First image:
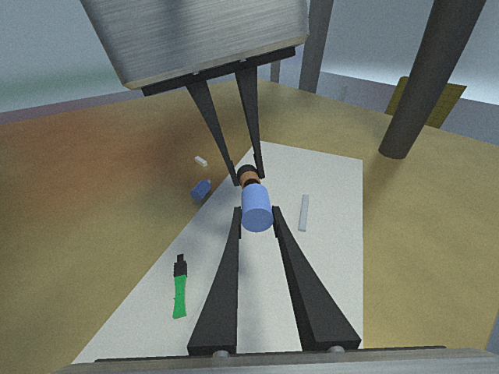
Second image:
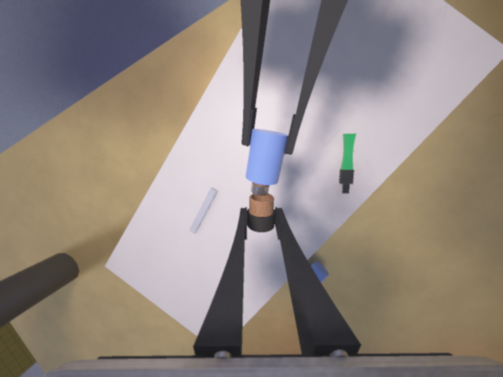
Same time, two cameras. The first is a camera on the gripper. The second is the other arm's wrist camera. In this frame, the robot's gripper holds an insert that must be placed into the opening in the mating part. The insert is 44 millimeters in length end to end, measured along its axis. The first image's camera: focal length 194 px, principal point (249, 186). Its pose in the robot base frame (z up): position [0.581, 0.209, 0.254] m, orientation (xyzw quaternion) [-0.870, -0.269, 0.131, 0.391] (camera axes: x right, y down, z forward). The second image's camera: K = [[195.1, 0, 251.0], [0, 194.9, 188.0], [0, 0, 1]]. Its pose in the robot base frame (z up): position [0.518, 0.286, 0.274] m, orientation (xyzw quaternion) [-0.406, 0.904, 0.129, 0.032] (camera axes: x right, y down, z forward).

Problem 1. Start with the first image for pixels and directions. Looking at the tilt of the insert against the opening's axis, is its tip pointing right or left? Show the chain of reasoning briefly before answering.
Tip at (254, 188)
30 mm back along its center line: (256, 208)
If it were straight, that would be at (261, 208)
The difference has a component of 5.4 px left
At about 1.24 px/mm, that's 5.4 / 1.24 = 4.4 mm
Its tail end leans asin(4.4 / 30) = 8° that way, so its tip points right
So: Right
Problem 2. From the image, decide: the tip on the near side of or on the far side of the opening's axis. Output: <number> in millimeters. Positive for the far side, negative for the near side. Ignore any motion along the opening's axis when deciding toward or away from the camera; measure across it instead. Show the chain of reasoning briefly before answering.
The first image: tip at (254, 188), opening at (251, 185)
The second image: tip at (259, 192), opening at (261, 196)
Let g be the gap along the axis, d the offset away from the first image's camera, and s the offset to the right in the first image
s ≈ 1.6 mm
In the first image it looks 3.4 mm out along the axis: 0.56 g + 0.83 d - 0.01 s = 3.4
In the second image it looks 3.4 mm out along the axis: 0.92 g + 0.38 d - 0.06 s = 3.4
Solving: g = 2.9 mm, d = 2.2 mm
So: 2.2
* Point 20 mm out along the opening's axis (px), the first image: (255, 197)
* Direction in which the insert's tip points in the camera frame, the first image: [-0.03, -0.54, 0.84]
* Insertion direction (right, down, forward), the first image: [-0.18, -0.53, 0.83]
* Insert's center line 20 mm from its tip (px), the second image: (264, 166)
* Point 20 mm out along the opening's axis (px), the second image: (262, 170)
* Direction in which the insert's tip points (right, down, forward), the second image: [-0.16, 0.92, 0.37]
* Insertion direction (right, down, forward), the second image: [-0.01, 0.94, 0.35]
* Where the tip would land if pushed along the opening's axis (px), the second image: (259, 195)
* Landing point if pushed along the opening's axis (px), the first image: (253, 186)
